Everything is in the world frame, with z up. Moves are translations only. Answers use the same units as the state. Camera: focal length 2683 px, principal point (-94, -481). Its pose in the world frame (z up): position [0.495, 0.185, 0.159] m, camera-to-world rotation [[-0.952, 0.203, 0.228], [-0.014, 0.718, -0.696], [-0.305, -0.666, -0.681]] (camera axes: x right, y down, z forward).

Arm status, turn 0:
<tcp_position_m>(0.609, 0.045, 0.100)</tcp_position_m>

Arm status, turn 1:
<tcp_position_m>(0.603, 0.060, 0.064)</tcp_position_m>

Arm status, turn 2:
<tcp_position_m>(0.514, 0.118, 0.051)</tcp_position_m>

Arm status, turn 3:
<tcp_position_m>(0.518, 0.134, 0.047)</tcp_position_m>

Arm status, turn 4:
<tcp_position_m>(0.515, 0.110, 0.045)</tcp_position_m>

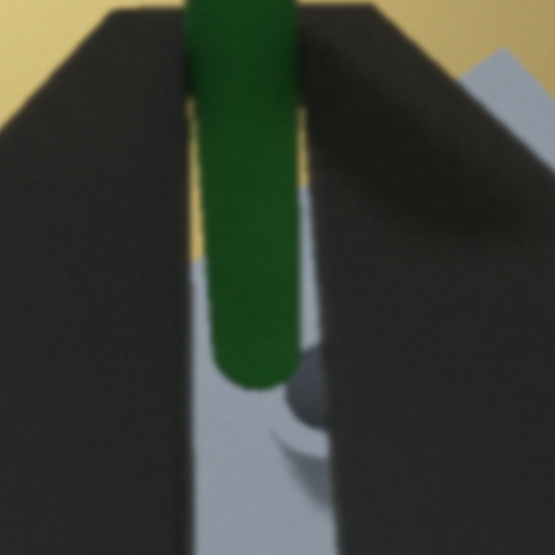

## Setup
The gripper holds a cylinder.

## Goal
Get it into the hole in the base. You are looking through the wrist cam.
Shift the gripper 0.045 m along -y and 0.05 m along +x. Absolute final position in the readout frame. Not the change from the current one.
(0.565, 0.065, 0.045)

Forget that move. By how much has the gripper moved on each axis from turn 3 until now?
(-0.003, -0.024, -0.002)
